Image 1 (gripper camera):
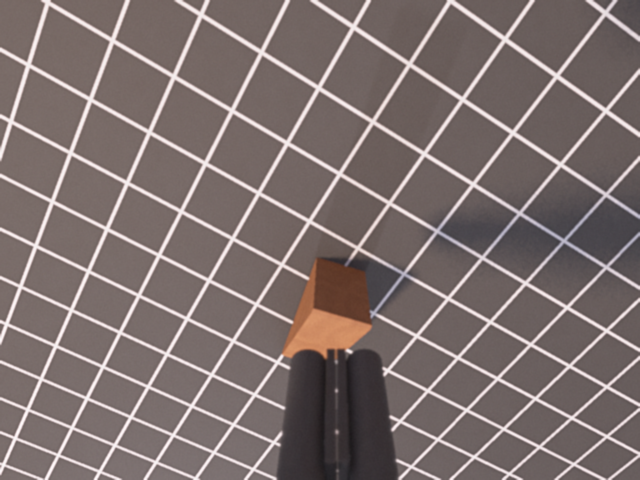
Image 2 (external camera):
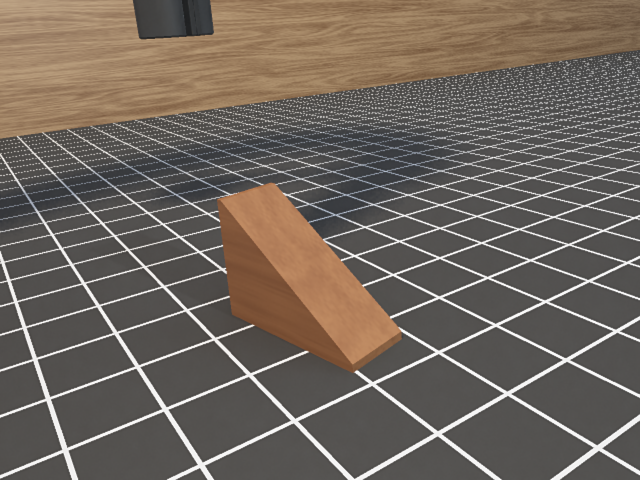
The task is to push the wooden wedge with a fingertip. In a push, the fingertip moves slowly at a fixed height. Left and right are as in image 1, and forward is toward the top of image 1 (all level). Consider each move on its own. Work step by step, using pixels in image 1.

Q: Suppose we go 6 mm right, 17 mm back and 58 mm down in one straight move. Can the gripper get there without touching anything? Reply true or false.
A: Path of the gripper's tip: (336, 370) to (349, 306)
Height above the table: 95 mm to 37 mm
After 55 mm, a finger hits the wooden wedge at (342, 320).
Answer: false

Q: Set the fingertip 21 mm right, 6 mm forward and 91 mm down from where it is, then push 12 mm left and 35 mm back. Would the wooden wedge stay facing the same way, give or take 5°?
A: Center of mass: (326, 317)
Path: (382, 223) to (353, 292)
Looking along the push, its line passes 10 mm left of the center of mass.
Pushing on the left turns it clockwise.
Answer: No
